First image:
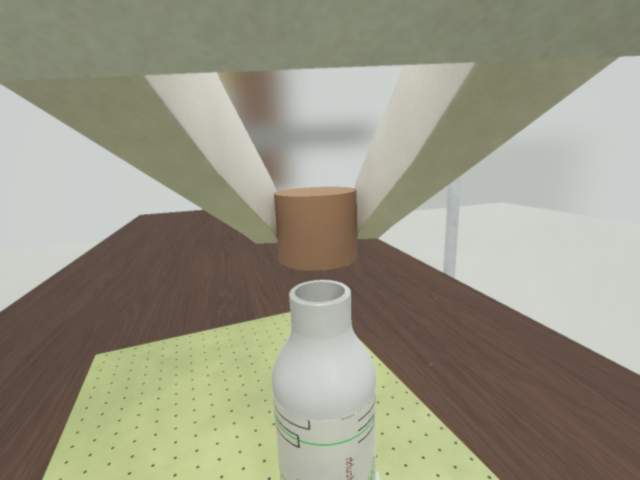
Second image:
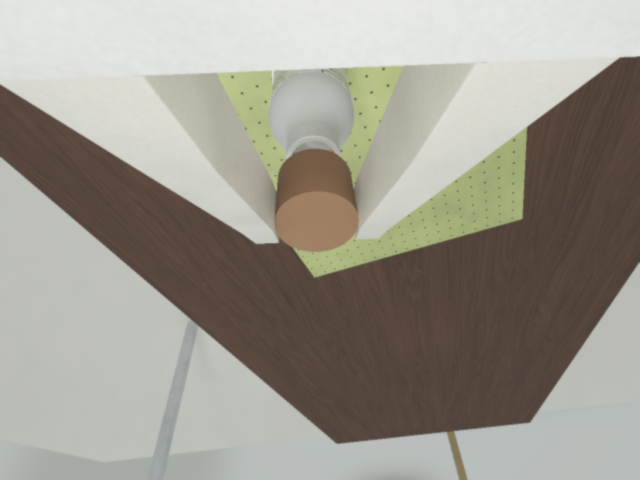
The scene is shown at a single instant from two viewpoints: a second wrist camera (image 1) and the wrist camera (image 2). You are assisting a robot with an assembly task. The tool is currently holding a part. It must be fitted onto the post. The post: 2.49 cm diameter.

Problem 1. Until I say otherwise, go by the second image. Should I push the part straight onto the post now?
Yes. It's lined up and straight, so slide it straight on.
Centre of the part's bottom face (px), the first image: [318, 257]
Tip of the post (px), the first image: [319, 291]
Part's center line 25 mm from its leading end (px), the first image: [315, 194]
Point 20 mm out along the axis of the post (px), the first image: [317, 243]
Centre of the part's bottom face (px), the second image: [314, 180]
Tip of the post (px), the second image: [313, 161]
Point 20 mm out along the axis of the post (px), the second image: [315, 189]
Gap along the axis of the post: 14 mm
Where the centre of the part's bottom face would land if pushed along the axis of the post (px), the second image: [313, 160]
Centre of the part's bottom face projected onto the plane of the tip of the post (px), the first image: [319, 291]
